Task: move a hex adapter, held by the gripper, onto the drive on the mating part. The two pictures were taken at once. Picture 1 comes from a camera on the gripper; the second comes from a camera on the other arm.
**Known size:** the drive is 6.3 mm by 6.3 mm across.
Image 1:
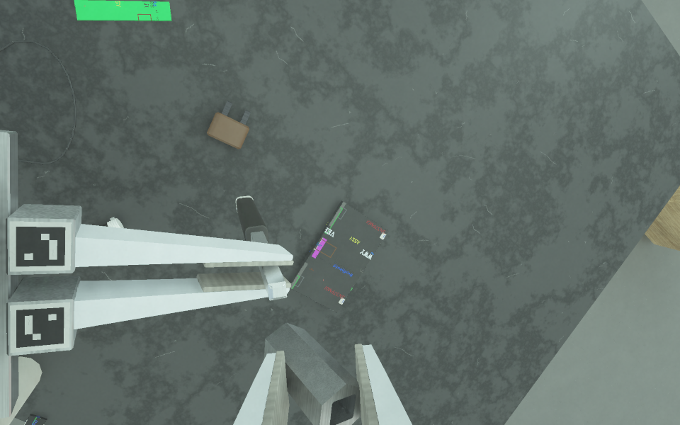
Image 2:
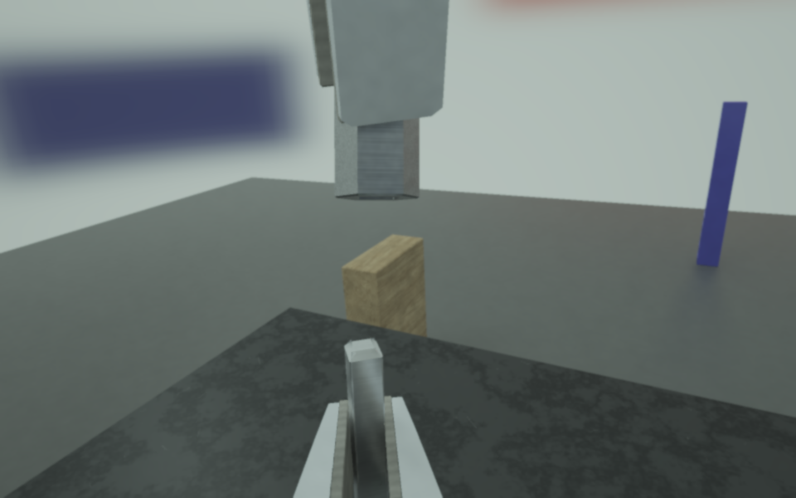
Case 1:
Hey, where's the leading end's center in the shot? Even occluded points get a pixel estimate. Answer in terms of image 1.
(283, 344)

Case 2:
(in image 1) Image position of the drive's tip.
(278, 292)

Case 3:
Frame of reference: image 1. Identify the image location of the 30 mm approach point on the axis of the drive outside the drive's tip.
(293, 333)

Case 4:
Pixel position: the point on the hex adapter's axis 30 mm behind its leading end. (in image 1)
(342, 409)

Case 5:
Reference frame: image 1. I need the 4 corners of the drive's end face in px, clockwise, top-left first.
(269, 286), (284, 284), (286, 298), (271, 300)

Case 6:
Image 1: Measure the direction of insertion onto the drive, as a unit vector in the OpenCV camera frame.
[-0.28, -0.22, 0.93]

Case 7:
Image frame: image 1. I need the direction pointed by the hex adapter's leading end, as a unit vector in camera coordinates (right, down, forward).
[-0.56, -0.26, 0.79]

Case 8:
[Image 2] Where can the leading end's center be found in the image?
(377, 198)

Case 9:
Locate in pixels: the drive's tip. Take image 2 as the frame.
(362, 344)

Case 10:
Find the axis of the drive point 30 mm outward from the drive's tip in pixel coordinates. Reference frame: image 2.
(354, 190)

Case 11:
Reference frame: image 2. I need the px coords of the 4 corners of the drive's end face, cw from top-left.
(347, 340), (373, 336), (379, 349), (351, 354)

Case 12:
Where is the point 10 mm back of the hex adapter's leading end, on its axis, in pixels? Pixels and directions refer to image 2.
(377, 137)

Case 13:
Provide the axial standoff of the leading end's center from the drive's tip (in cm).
2.90 cm

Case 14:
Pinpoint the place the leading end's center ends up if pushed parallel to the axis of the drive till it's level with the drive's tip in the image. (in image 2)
(383, 349)

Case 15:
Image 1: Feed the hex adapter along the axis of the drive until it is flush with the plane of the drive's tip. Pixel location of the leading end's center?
(270, 302)

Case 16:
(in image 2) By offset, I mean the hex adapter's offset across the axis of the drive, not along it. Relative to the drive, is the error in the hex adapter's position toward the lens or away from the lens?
Toward the lens

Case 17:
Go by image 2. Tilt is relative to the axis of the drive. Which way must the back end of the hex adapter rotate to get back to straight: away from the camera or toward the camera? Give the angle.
Toward the camera, 18°

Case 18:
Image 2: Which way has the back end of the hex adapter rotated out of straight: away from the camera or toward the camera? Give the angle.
Away from the camera, 18°

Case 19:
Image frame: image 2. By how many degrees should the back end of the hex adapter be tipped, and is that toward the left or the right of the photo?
2°, toward the left.

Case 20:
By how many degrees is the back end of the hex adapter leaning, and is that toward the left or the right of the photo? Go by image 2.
2°, toward the right.

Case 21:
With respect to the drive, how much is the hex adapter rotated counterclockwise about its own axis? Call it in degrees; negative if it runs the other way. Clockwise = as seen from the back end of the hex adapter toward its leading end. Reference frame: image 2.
-8

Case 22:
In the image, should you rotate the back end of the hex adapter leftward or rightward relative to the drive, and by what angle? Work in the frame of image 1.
Leftward, 15°

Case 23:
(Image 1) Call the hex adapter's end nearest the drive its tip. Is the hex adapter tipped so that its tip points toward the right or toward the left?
Its tip points toward the left.

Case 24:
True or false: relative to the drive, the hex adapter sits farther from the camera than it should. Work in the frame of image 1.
True

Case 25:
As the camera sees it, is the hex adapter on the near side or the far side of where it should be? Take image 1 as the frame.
the far side
